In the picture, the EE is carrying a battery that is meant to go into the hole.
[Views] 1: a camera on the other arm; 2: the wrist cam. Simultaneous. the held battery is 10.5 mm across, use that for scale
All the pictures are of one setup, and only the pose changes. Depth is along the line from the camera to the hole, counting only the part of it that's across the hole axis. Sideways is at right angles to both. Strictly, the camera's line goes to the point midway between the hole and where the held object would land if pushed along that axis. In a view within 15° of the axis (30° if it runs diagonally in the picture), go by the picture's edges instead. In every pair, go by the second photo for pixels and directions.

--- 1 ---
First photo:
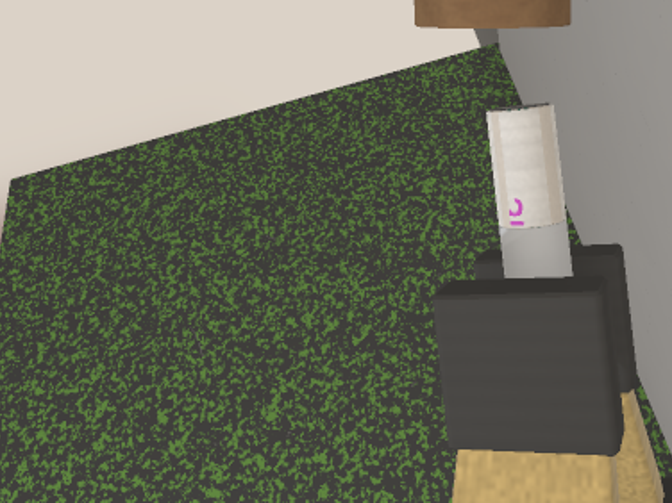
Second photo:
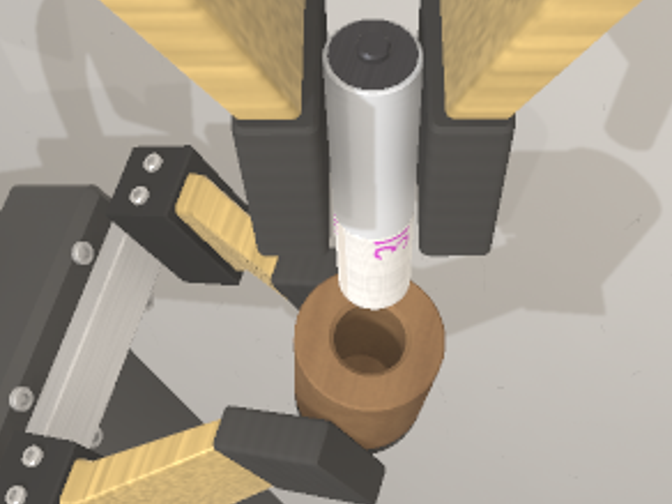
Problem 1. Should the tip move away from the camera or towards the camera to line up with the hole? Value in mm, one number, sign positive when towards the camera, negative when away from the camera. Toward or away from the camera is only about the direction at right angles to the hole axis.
4
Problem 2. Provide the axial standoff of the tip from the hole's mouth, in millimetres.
13 mm

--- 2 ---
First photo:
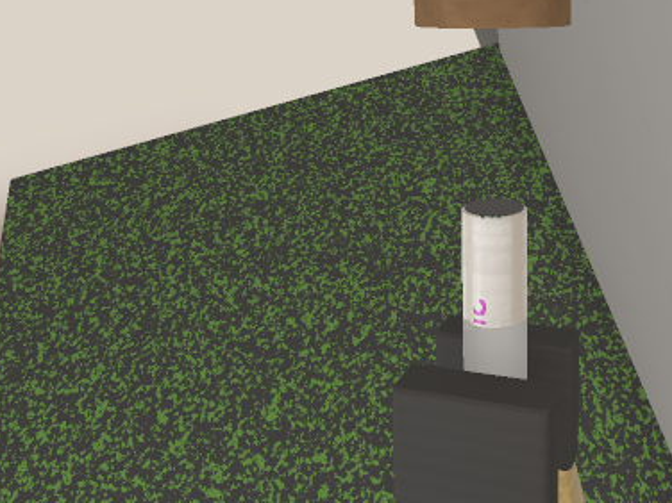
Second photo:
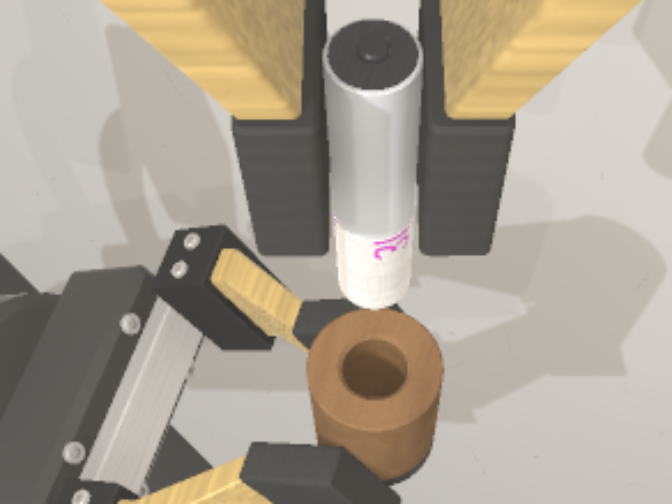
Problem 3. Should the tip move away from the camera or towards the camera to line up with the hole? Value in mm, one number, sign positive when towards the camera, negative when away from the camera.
0
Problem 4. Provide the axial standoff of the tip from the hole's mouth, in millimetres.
29 mm

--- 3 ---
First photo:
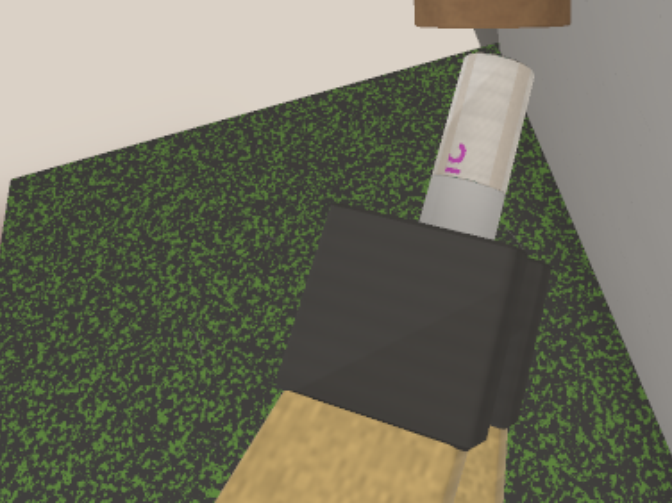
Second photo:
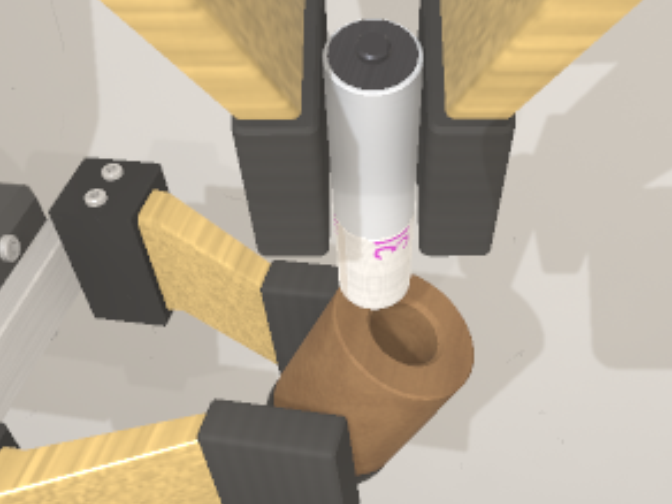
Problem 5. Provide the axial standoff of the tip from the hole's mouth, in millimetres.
5 mm

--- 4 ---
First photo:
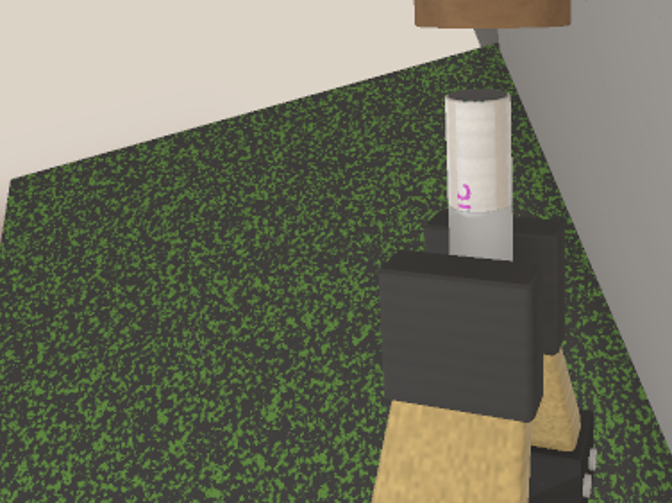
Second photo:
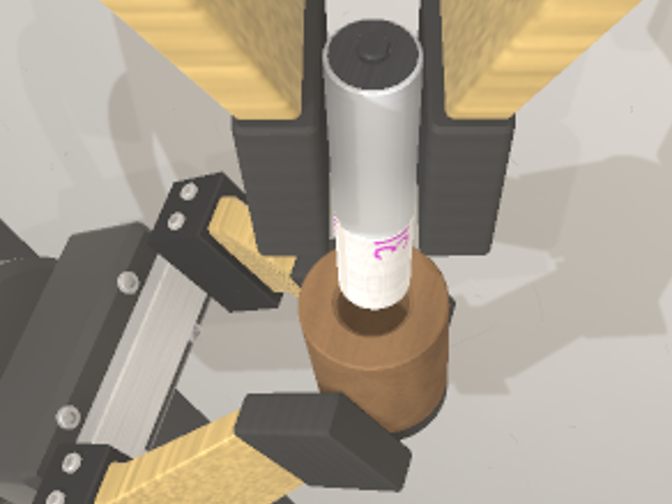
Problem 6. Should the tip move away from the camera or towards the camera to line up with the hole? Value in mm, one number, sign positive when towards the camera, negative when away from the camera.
-3
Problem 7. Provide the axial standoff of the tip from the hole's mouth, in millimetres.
11 mm

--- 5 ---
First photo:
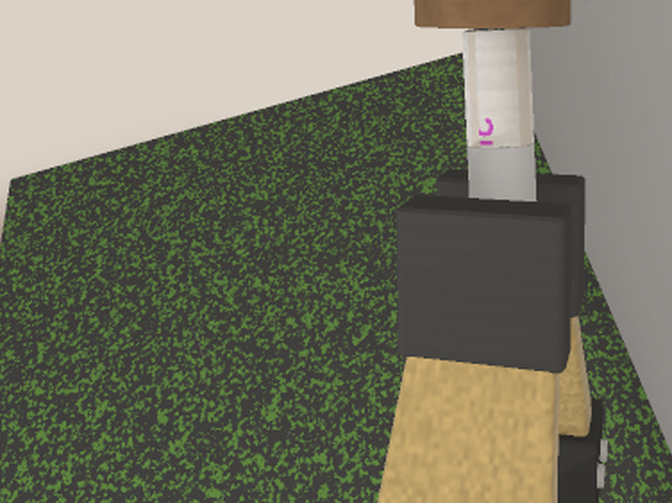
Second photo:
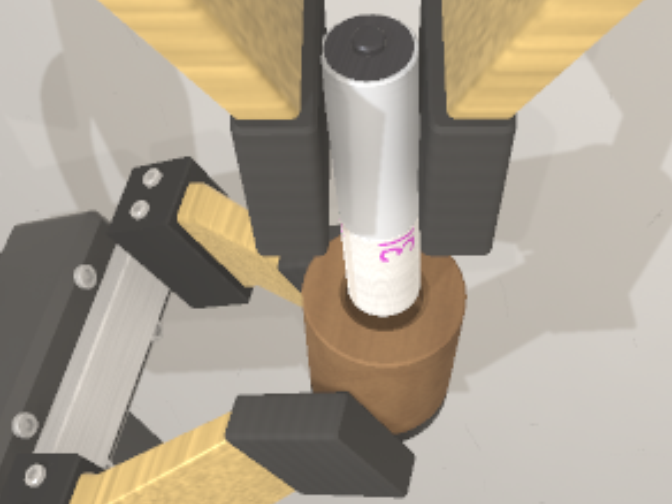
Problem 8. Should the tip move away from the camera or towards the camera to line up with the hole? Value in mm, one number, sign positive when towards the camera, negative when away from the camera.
0
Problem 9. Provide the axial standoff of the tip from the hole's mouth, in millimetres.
1 mm

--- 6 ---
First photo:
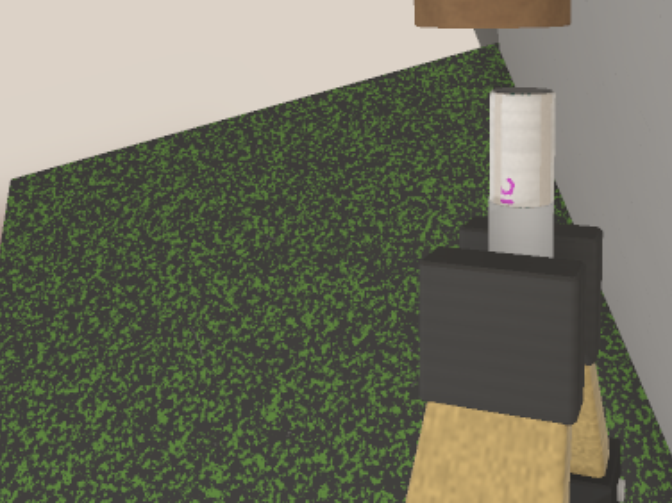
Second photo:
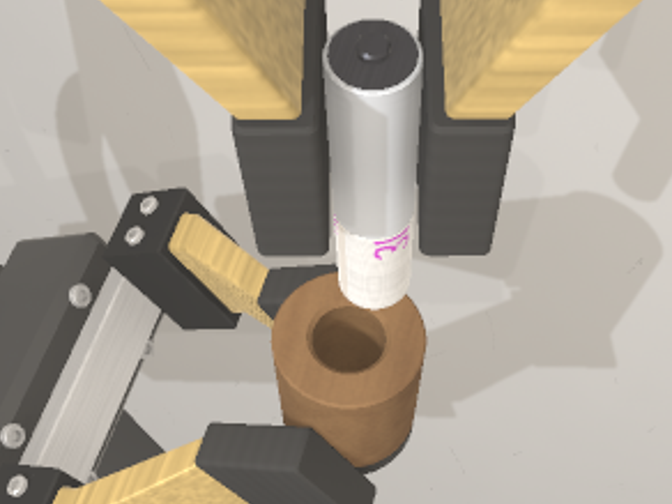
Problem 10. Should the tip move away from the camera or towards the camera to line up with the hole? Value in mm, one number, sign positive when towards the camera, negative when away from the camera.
4
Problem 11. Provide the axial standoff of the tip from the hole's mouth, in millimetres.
10 mm
